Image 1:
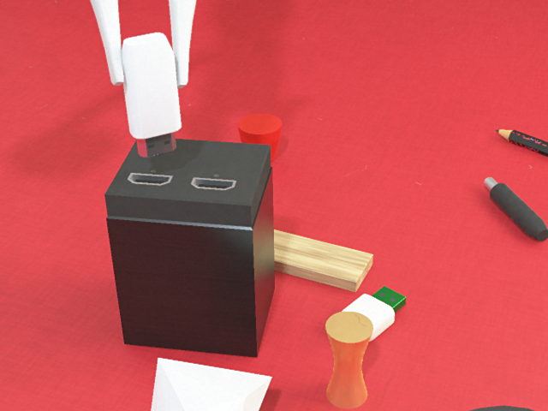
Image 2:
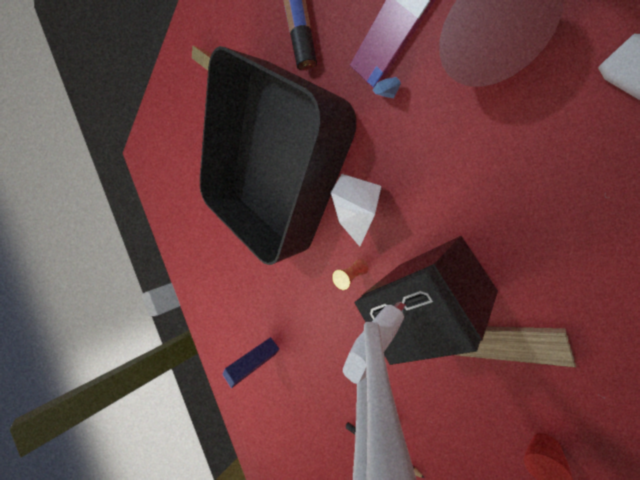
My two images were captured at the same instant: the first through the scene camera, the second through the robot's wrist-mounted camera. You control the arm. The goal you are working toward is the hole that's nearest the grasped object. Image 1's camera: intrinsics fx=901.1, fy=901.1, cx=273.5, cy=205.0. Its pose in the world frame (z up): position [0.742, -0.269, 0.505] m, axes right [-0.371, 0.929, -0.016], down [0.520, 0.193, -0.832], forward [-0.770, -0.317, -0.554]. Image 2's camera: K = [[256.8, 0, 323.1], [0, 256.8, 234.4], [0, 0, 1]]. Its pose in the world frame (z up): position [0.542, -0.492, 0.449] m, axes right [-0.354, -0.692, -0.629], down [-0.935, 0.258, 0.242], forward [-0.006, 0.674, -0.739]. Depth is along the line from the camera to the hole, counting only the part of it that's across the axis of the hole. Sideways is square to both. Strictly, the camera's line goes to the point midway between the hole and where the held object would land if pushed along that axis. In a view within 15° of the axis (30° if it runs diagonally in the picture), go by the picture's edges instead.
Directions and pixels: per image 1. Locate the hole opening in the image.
(149, 179)
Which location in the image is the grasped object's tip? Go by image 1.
(158, 152)
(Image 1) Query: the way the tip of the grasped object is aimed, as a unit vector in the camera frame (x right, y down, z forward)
[0.04, 0.85, 0.52]
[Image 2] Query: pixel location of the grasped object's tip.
(397, 312)
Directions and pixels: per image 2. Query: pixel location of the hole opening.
(415, 300)
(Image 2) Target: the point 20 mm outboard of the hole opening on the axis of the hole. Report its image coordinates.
(400, 318)
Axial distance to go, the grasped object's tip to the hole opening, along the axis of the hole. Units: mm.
13 mm
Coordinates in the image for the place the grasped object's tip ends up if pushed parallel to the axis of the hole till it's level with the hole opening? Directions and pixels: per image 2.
(407, 301)
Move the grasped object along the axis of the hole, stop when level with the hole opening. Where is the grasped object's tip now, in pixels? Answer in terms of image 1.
(161, 181)
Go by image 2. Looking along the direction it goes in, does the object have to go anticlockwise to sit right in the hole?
No
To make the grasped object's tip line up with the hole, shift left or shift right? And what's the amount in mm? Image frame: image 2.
3 mm right
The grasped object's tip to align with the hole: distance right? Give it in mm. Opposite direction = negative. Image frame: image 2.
3
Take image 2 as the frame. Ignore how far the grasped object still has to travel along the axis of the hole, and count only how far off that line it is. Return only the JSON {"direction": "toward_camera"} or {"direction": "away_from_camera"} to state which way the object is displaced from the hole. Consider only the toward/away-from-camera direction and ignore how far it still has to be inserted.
{"direction": "away_from_camera"}
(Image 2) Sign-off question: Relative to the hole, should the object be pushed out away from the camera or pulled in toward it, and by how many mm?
In toward the camera, 4 mm
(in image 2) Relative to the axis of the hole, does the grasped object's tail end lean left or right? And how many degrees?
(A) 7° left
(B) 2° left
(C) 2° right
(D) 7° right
C
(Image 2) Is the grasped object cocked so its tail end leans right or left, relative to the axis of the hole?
right
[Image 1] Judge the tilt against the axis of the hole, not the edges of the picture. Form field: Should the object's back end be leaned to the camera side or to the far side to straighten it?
The back end should be leaned 2° to the camera side.
